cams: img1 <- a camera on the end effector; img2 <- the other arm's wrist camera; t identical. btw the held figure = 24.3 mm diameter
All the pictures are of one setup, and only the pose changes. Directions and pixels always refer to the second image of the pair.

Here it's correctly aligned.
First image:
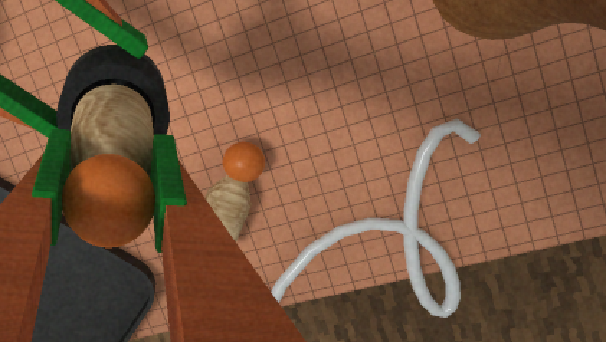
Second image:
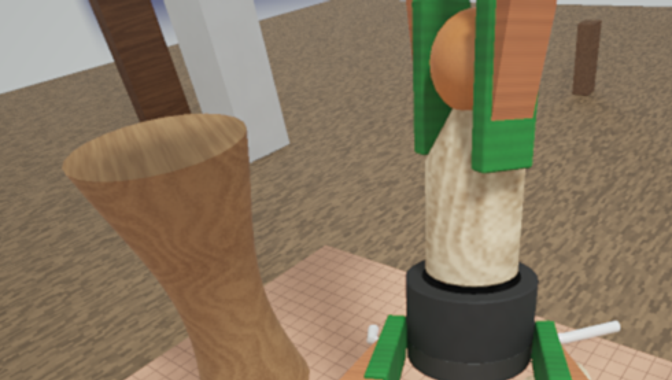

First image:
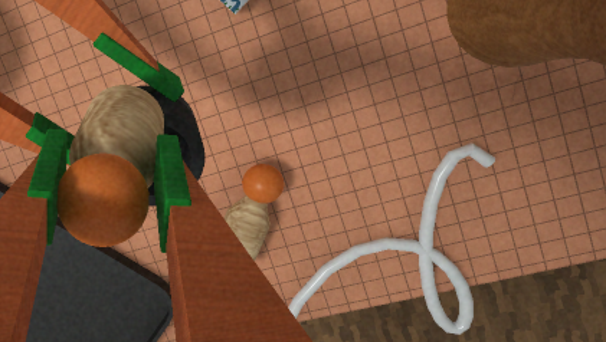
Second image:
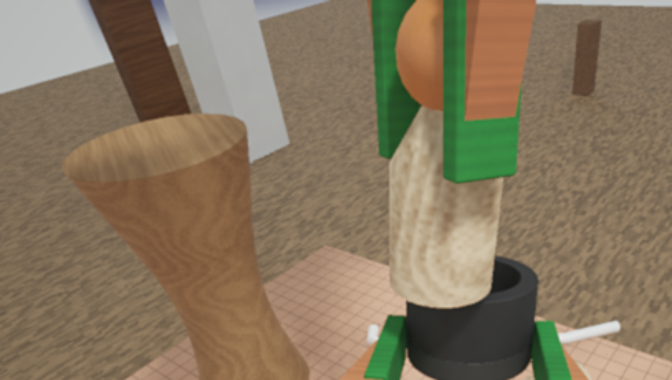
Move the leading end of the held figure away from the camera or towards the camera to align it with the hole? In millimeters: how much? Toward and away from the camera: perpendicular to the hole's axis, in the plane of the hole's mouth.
away, 15.6 mm
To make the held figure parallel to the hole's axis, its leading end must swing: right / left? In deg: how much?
right, 3°
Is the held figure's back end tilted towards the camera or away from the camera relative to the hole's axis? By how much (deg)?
towards, 5°
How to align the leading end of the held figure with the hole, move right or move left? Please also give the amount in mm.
right, 7.9 mm
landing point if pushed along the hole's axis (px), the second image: [439, 297]

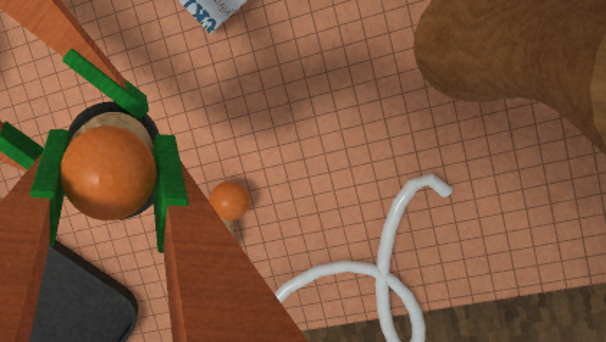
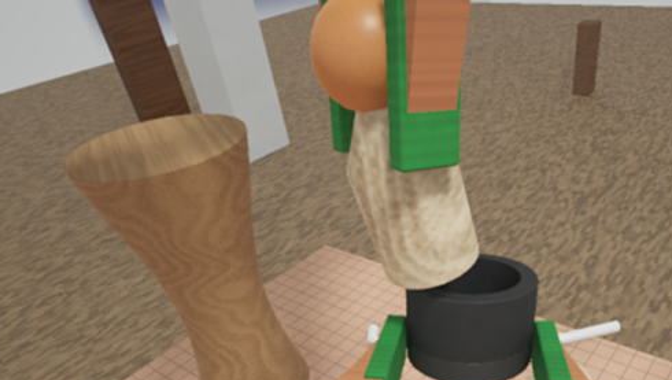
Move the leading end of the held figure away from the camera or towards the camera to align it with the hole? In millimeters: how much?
away, 7.1 mm
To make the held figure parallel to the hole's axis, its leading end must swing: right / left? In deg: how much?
left, 15°
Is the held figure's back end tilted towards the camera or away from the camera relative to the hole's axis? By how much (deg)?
towards, 12°
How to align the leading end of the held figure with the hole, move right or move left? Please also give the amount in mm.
right, 10.2 mm
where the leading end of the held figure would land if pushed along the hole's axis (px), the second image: [432, 284]

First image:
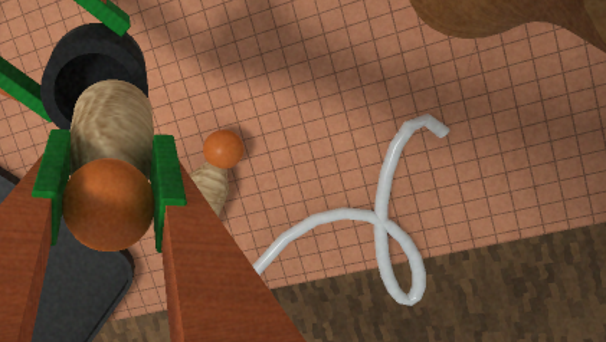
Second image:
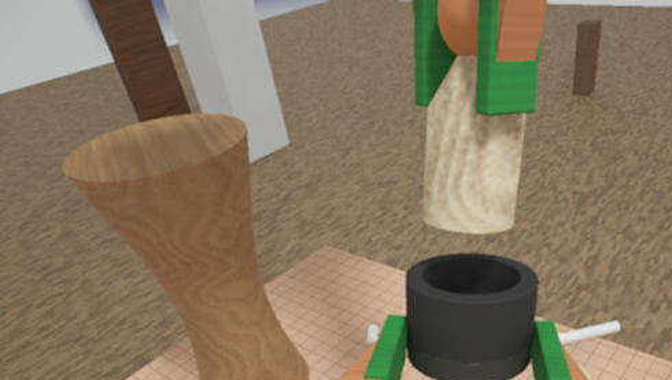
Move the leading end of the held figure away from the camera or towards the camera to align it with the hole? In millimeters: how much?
towards, 7.1 mm
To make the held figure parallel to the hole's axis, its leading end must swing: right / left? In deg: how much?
right, 3°
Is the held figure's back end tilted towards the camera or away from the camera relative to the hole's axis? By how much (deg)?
away, 2°
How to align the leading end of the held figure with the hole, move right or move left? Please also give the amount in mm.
right, 1.4 mm
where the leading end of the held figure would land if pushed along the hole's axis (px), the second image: [466, 265]
